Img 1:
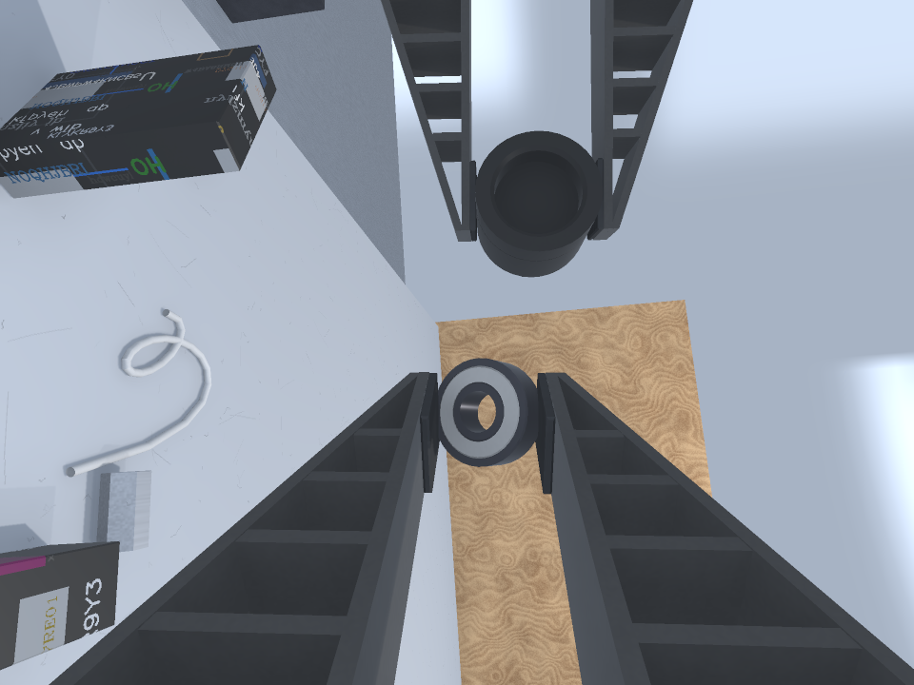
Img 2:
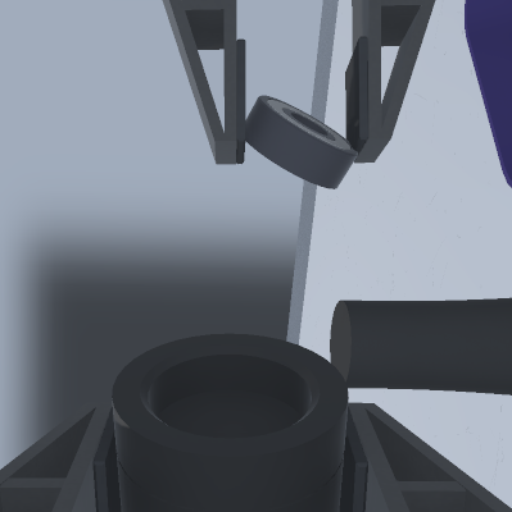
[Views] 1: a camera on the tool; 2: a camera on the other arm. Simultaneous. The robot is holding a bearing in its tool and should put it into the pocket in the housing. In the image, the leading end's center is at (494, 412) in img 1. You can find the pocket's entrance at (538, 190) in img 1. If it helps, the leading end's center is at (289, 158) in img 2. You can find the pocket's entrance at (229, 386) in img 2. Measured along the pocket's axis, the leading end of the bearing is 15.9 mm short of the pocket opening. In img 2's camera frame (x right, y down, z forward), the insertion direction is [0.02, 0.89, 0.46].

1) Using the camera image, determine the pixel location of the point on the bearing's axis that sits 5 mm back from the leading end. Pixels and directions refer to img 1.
(482, 411)

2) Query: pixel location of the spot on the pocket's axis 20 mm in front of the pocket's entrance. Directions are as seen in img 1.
(547, 149)

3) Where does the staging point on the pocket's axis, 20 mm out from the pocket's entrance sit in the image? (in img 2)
(229, 237)

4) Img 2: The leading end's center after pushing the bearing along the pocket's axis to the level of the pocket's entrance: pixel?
(286, 243)

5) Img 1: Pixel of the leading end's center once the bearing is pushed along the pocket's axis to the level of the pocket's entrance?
(493, 413)

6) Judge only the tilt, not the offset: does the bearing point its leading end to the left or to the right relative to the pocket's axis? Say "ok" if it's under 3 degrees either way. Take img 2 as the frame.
left

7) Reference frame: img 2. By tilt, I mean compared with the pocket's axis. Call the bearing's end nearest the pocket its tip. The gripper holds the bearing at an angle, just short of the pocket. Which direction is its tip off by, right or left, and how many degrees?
Left, 29 degrees

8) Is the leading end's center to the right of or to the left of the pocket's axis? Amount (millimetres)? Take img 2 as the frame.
right, 8.1 mm

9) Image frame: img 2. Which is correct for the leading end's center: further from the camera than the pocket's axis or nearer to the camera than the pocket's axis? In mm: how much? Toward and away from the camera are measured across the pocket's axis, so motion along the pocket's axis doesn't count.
further, 52.5 mm

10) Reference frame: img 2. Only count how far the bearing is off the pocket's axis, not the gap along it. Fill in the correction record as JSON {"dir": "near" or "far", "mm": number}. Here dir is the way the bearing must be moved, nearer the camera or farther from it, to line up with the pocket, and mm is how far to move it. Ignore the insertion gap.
{"dir": "near", "mm": 52.5}

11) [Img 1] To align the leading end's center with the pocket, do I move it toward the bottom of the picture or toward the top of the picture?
up

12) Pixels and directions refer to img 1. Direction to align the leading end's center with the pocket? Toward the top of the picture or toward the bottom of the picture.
up

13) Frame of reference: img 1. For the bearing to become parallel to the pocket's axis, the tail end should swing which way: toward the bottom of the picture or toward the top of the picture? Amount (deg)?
down, 1 degree
